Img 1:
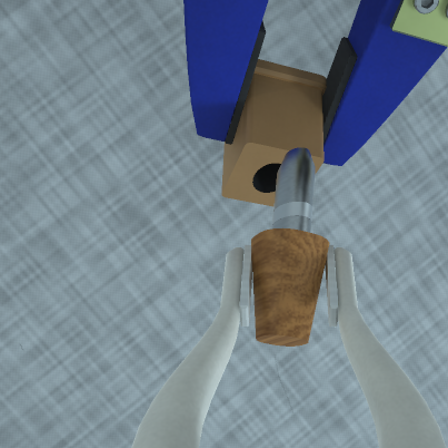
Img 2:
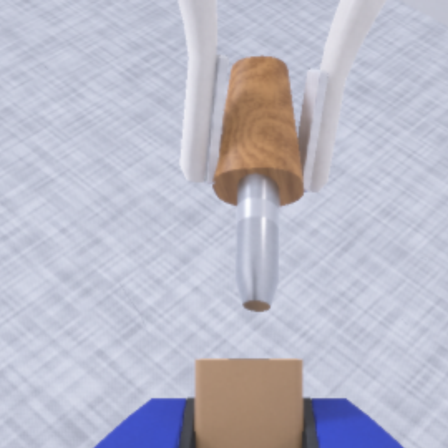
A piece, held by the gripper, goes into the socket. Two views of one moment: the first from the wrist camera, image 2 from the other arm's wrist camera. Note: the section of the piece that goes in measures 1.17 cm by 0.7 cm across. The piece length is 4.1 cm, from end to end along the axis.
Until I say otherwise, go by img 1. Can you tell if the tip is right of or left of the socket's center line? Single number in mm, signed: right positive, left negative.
6.1
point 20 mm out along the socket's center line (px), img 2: (248, 256)
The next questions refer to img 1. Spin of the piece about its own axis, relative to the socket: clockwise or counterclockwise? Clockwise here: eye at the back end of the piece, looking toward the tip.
clockwise
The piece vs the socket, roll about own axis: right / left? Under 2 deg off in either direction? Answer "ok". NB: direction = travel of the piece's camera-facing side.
right
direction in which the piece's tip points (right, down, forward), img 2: [-0.02, 0.99, -0.12]
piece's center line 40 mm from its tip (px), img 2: (260, 77)
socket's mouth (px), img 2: (248, 358)
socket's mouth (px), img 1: (270, 178)
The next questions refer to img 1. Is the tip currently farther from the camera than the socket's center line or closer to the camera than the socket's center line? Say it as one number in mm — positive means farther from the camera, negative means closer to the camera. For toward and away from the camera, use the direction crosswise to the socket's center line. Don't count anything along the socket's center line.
-21.7
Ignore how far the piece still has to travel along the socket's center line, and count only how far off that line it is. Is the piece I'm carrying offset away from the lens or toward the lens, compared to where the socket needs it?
It's offset toward the lens.
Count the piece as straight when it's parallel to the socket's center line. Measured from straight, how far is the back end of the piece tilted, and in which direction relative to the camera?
10°, away from the camera
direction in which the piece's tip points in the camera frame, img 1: [0.08, -0.95, 0.30]
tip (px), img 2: (256, 306)
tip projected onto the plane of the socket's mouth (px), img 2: (256, 360)
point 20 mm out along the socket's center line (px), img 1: (269, 248)
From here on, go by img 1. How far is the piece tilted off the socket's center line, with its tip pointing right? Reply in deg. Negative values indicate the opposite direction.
4
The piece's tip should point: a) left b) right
a
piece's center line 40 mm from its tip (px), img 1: (282, 337)
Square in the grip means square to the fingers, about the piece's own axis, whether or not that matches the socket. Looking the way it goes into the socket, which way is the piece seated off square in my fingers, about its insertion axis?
Clockwise
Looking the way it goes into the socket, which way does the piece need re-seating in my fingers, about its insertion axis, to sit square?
Counterclockwise
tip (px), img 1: (297, 154)
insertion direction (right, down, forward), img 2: [0.00, 1.00, 0.07]
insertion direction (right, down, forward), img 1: [0.00, -0.89, 0.46]
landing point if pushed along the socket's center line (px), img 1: (297, 122)
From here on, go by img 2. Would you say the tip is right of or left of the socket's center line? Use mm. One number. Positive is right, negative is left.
1.4
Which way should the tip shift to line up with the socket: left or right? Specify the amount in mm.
left, 1.4 mm
